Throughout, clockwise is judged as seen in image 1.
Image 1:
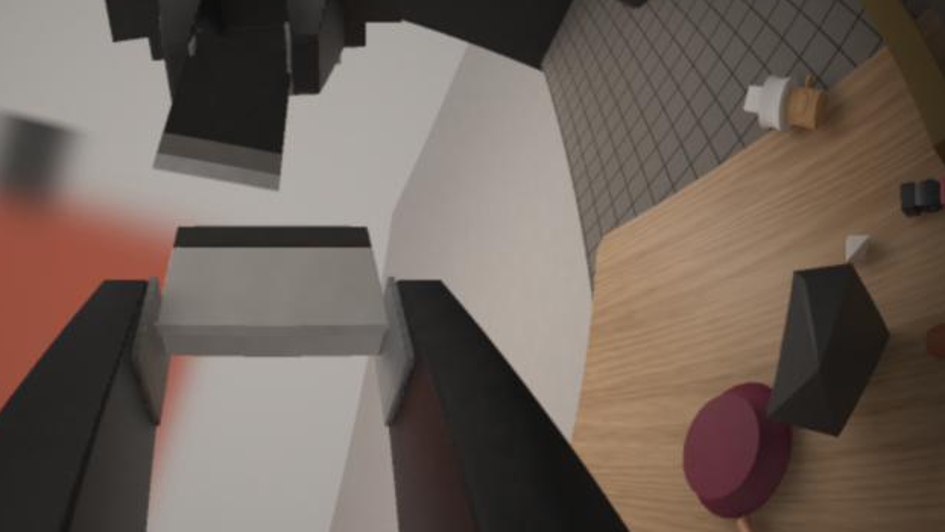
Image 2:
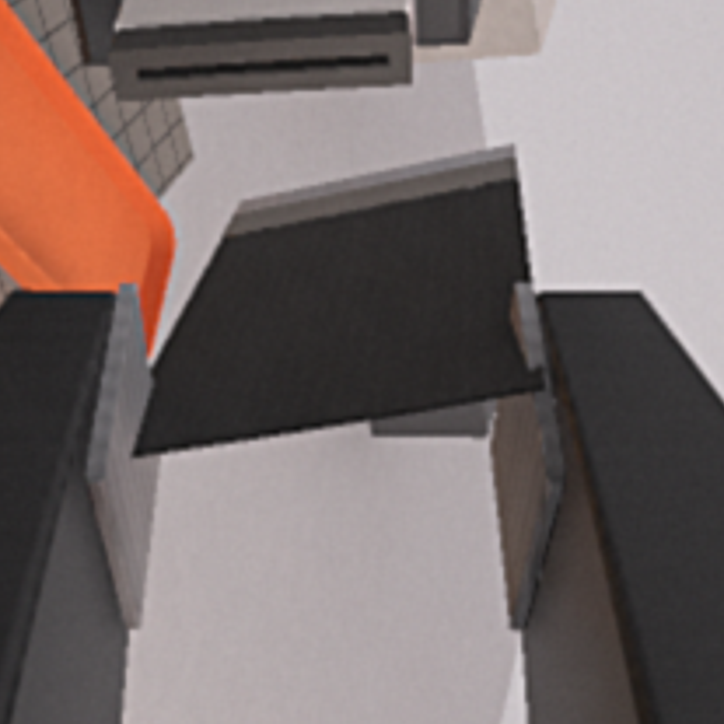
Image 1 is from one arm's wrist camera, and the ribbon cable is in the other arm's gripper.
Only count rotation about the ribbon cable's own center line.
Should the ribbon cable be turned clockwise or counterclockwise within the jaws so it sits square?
Counterclockwise
